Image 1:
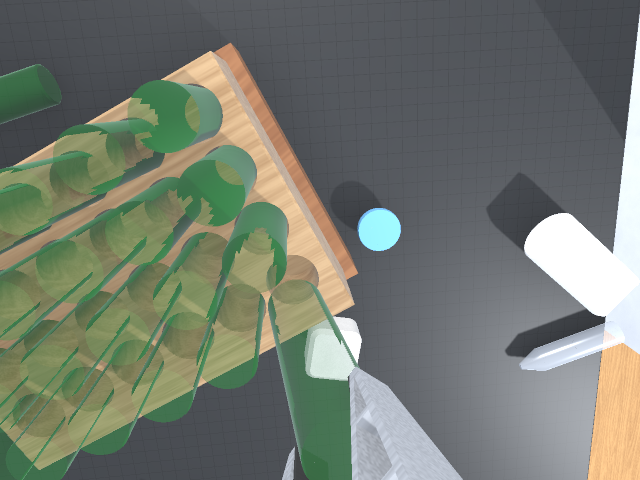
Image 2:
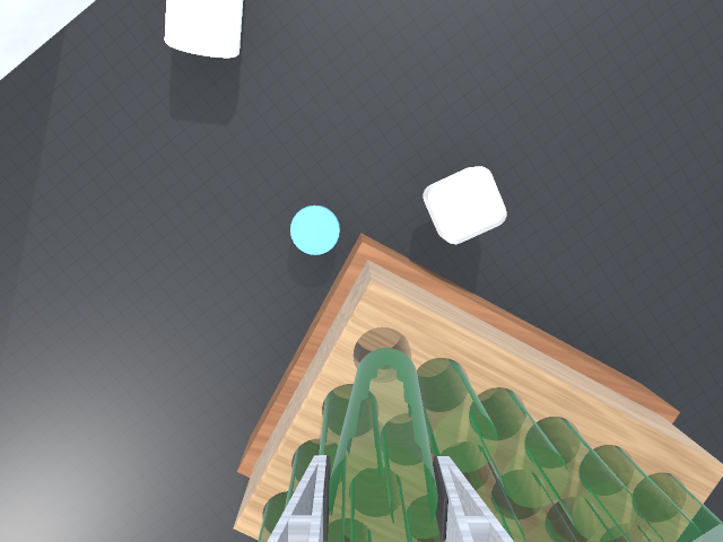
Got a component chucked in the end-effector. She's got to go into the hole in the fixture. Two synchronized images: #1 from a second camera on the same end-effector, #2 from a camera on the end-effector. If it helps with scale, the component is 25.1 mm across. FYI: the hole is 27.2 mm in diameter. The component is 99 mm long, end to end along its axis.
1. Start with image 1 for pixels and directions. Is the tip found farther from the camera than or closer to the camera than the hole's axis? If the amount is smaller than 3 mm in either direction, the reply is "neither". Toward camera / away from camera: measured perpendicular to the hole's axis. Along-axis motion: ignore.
neither
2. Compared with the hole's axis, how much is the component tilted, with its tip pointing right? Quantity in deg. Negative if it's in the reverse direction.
-7.2
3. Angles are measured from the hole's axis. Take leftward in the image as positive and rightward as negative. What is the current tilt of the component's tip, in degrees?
7.2°
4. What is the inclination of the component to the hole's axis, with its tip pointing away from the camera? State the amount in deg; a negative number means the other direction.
0.4
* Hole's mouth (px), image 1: [292, 279]
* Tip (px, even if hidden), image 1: [295, 304]
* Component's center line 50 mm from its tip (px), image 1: [315, 358]
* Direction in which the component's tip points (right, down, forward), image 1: [-0.19, -0.26, 0.95]
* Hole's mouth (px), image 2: [382, 355]
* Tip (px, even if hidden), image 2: [386, 377]
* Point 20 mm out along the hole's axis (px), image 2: [385, 370]
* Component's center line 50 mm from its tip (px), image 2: [385, 421]
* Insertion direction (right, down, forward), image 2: [-0.02, -0.18, 0.98]
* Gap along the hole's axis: 30.4 mm
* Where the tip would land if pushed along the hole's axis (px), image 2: [382, 353]
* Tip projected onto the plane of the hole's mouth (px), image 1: [294, 281]
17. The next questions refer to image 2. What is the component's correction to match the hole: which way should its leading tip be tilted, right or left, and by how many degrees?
Left, 3.3 degrees
